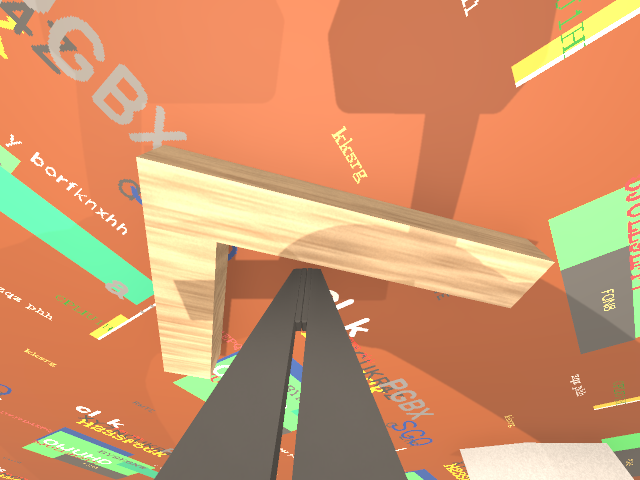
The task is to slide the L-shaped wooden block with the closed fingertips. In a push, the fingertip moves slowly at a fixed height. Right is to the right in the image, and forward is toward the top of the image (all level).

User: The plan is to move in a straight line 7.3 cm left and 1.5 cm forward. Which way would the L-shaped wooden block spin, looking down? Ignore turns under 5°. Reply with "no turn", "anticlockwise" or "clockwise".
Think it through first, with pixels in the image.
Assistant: The push goes from [307, 272] to [133, 240].
In the image, it goes mostly left.
The center of mass is at [279, 266].
The push's line passes through the center of mass.
Pushing left, through the center of mass, slides it with almost no turn.
Answer: no turn
